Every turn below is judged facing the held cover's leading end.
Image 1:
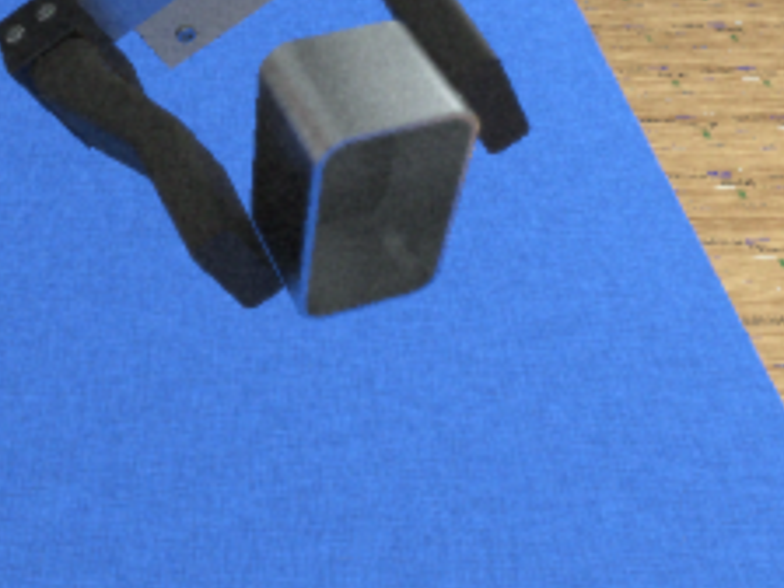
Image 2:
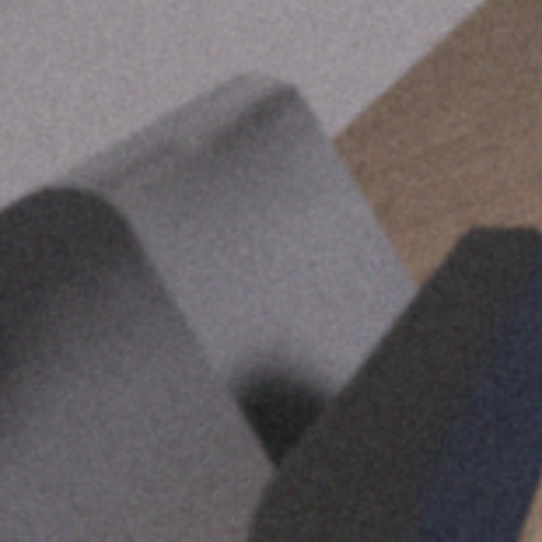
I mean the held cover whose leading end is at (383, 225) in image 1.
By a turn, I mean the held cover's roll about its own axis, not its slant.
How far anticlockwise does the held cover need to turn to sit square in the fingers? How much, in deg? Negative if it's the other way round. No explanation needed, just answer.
31
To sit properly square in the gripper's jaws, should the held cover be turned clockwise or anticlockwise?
anticlockwise
